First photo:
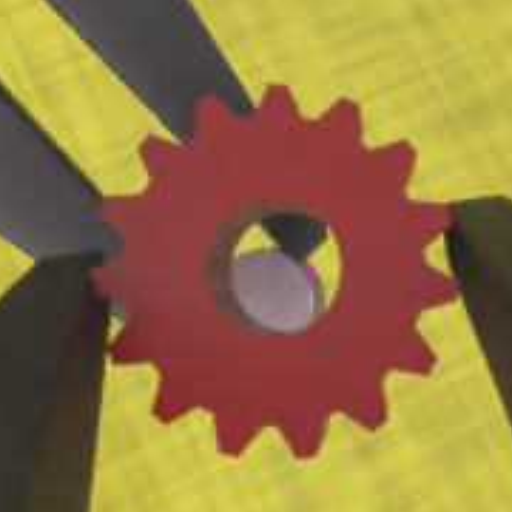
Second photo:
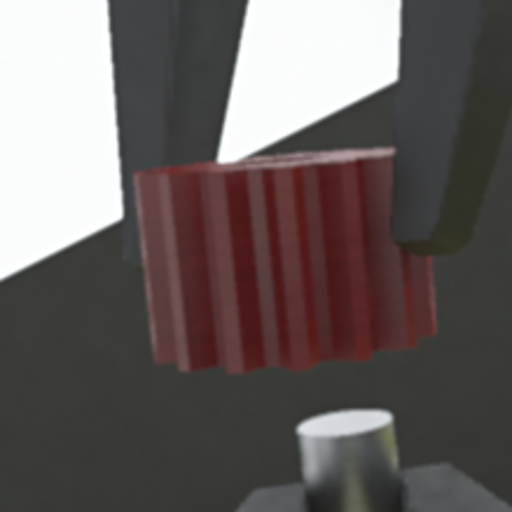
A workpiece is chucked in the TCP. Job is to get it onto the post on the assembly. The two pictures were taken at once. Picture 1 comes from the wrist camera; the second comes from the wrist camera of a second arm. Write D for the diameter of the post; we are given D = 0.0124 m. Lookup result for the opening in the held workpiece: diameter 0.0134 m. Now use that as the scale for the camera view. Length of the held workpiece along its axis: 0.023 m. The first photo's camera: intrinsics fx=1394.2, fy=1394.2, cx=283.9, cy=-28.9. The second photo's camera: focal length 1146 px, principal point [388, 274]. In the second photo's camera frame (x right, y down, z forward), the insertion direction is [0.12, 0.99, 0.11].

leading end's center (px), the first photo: [289, 271]
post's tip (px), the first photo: [261, 300]
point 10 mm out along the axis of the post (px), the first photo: [257, 300]
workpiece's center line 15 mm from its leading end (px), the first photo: [279, 268]
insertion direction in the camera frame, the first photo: [0.02, 0.23, 0.97]
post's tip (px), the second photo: [345, 422]
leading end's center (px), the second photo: [296, 339]
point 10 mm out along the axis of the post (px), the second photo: [335, 347]
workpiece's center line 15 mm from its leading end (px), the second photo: [285, 224]
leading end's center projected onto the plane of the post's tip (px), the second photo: [307, 427]
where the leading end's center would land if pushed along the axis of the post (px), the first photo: [291, 273]
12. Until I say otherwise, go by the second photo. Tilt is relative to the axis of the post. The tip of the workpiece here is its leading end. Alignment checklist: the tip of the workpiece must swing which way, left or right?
right
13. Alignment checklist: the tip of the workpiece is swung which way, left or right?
left
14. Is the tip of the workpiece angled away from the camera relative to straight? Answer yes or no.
yes
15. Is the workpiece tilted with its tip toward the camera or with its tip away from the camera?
It's tilted 2° with its tip away from the camera.
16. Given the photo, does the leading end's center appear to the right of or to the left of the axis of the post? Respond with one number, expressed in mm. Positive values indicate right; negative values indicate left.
-5
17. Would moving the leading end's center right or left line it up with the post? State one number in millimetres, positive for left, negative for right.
-5
